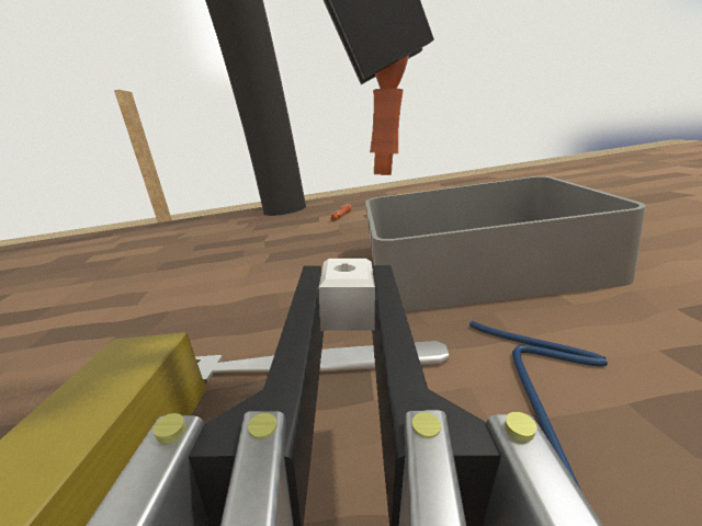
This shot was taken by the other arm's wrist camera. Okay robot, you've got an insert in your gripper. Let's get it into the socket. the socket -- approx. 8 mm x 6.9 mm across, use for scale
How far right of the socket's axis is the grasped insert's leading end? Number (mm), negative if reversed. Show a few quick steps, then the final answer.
Tip at (382, 174), socket at (344, 267)
Gap along the axis ≈ 24.9 mm
Pushed straight in, it lands at (380, 240)
Its miss has a component of 35.8 px right
Scale that way ≈ 2.85 px/mm
Offset = 35.8 / 2.85 = 12.6 mm
=> 12.6
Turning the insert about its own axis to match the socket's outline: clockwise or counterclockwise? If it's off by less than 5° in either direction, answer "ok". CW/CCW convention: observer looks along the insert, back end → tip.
Counterclockwise
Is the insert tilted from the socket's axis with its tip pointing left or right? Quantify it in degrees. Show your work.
Tip at (382, 174)
30 mm back along its center line: (388, 85)
If it were straight, that would be at (384, 84)
The difference has a component of 4.5 px right
At about 2.94 px/mm, that's 4.5 / 2.94 = 1.5 mm
Its back end leans asin(1.5 / 30) = 3° that way, so its tip points left
=> Left, 3°
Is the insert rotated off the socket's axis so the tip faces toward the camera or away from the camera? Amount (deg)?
Toward, 5°
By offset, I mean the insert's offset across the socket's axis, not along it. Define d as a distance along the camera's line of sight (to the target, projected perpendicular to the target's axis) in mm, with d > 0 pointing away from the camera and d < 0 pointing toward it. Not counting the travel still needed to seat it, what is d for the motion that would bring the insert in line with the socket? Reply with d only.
-30.6
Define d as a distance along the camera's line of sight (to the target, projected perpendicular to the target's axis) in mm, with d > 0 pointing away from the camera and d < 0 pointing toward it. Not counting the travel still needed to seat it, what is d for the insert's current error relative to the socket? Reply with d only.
30.6
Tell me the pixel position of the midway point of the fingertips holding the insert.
(394, 64)
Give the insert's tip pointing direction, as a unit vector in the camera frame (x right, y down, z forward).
[-0.05, 0.96, 0.27]
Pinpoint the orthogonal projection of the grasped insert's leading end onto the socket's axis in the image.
(343, 187)
